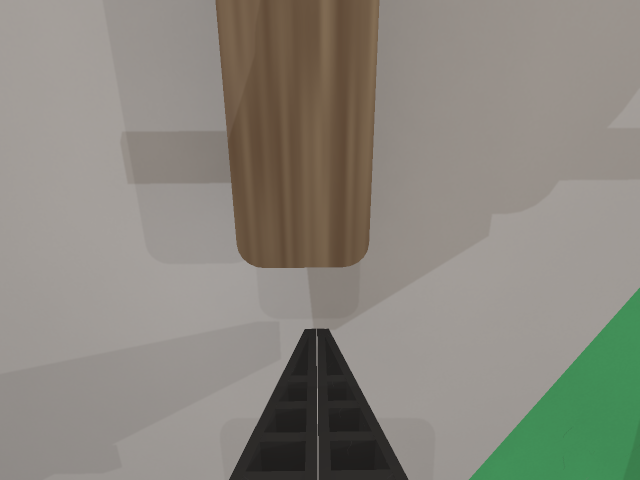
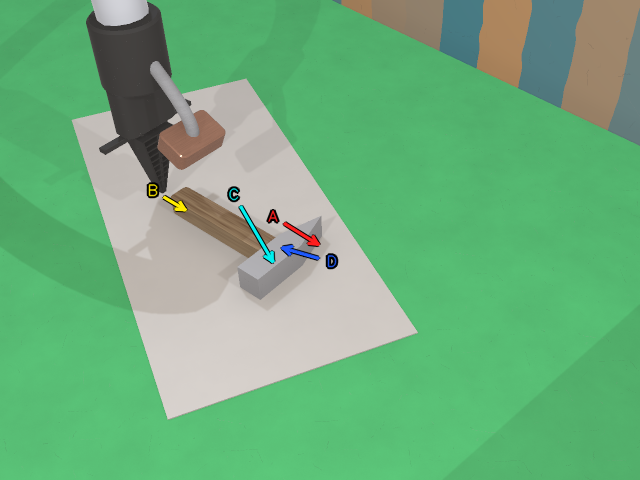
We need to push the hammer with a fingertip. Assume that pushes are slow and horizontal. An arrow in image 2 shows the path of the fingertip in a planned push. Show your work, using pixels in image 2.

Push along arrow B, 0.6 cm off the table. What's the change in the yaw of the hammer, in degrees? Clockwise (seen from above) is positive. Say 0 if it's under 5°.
Center of mass: (274, 256)
Path: (164, 197) to (184, 209)
Looking along the push, its line passes 0.1 cm right of the center of mass.
That leaves almost no lever to turn it.
Answer: 0
